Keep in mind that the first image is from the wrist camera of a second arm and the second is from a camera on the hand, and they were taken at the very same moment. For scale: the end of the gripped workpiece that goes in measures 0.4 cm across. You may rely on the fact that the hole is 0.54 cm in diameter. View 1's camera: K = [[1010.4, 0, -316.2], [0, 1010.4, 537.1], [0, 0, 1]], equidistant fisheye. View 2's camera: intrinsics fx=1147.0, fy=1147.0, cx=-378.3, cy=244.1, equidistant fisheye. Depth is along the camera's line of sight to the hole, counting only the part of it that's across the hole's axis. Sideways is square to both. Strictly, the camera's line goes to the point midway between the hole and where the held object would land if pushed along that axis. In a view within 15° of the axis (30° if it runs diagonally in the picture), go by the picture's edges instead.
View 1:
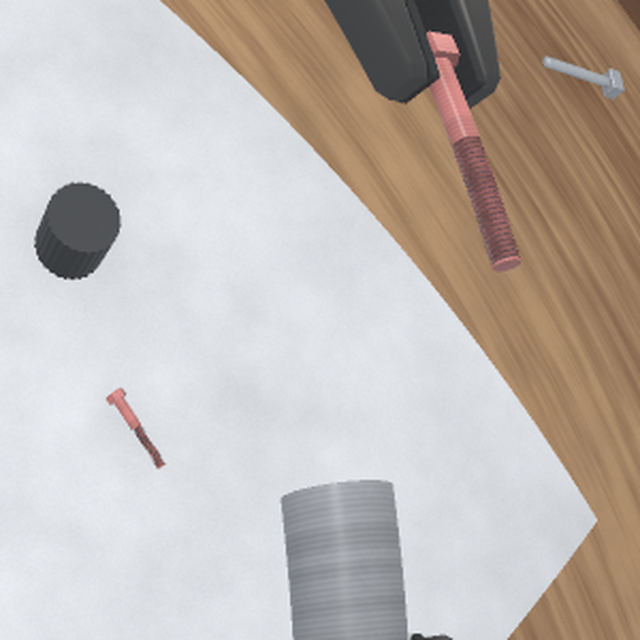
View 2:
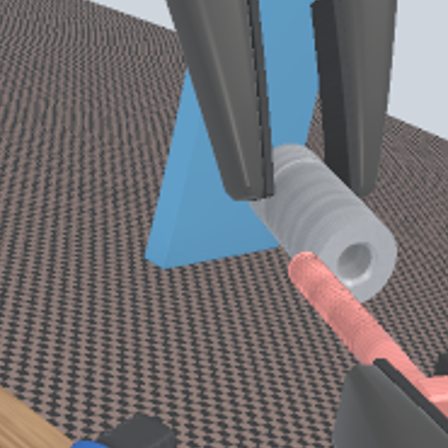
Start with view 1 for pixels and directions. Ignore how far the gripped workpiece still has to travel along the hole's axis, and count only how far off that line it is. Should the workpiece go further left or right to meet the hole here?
left
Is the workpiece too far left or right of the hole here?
right
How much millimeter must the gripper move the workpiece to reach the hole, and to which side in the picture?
24.9 mm to the left
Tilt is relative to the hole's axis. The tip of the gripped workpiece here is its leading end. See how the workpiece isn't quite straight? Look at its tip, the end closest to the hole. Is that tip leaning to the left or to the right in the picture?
Right
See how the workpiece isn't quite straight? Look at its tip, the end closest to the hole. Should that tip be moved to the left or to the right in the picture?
Left
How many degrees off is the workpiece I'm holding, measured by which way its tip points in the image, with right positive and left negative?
2.6°
